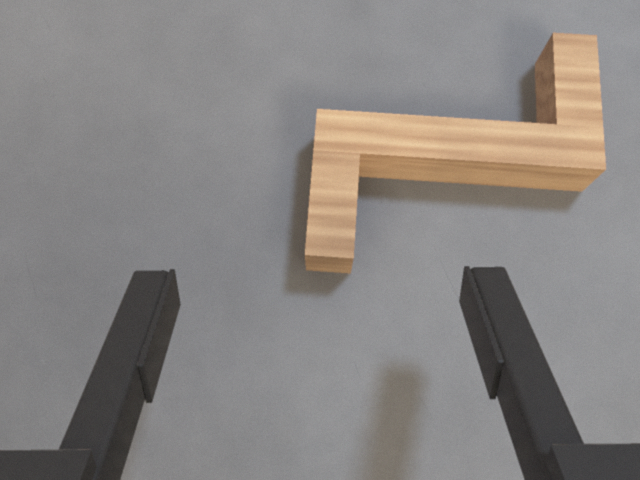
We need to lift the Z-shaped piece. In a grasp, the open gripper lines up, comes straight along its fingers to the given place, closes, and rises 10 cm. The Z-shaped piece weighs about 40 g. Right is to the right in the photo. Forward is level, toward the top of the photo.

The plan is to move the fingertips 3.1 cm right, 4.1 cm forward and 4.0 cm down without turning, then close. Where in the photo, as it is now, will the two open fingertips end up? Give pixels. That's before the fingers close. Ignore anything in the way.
(290, 204) and (513, 202)

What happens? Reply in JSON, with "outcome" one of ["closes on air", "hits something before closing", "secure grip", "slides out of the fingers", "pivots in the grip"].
{"outcome": "secure grip"}
